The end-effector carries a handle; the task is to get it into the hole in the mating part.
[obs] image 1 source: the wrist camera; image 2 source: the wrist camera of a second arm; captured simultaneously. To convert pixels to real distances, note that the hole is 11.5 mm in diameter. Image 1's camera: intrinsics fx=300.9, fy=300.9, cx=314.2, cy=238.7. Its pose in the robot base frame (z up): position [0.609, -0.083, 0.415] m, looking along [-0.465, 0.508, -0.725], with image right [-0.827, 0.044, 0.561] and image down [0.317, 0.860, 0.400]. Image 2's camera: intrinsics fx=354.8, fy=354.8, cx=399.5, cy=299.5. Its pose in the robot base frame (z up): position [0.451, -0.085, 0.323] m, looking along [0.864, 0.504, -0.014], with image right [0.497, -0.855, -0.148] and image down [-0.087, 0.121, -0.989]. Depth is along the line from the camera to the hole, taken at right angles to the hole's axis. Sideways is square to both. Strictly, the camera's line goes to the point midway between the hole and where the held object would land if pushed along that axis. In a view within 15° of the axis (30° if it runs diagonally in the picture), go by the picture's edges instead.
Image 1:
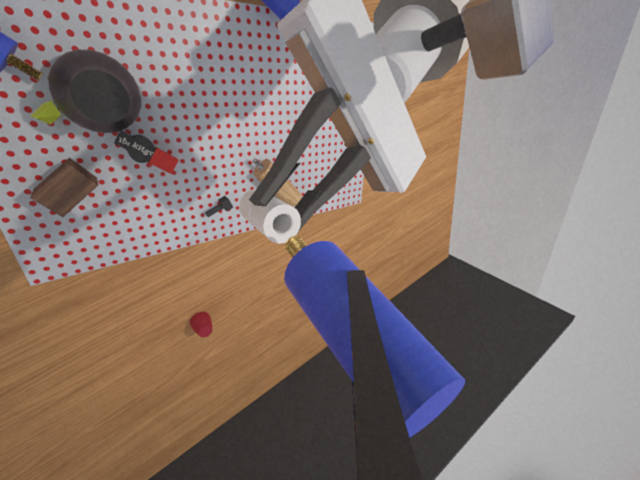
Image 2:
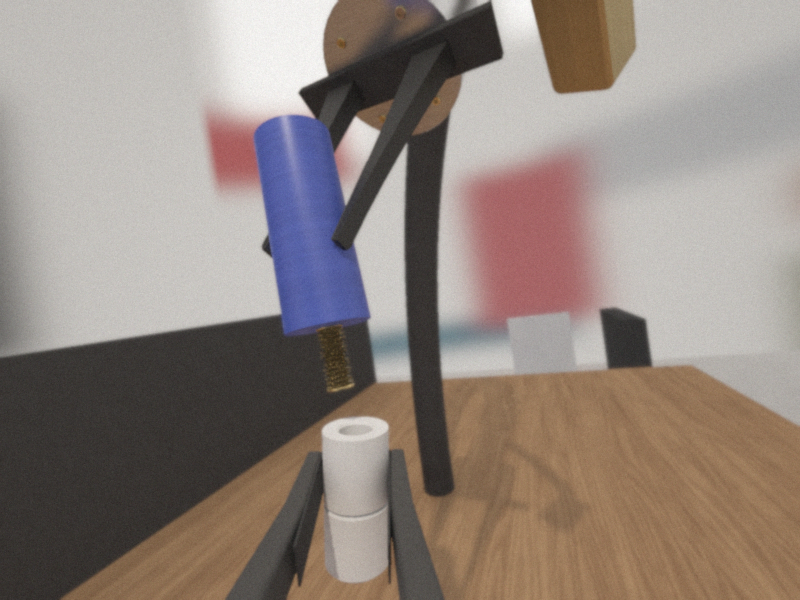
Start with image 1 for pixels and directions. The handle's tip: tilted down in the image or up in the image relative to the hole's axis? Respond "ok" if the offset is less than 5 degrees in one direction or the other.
Up

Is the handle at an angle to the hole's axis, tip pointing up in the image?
Yes

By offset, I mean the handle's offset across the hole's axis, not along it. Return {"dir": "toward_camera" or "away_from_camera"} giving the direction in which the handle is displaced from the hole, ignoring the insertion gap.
{"dir": "away_from_camera"}

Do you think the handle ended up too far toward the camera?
No

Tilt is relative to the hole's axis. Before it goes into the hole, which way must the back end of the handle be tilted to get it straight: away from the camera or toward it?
The back end must be tilted 10° toward the camera.

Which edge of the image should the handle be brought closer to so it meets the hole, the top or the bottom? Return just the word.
top

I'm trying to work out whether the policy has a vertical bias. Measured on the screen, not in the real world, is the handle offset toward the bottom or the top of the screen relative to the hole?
Bottom
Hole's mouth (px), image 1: [282, 224]
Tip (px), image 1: [293, 243]
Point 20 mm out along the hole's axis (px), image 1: [299, 235]
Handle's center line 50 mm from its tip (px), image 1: [346, 308]
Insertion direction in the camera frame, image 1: [-0.50, -0.32, 0.81]
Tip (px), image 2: [340, 388]
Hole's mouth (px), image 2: [355, 427]
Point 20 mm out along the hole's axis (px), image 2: [354, 369]
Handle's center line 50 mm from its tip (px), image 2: [314, 253]
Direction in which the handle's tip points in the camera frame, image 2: [0.21, 0.97, -0.12]
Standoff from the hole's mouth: 12.6 mm
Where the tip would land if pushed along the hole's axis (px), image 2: [341, 424]
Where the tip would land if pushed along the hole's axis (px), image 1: [283, 235]

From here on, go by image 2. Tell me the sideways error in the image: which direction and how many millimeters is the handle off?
Left, 4.7 mm
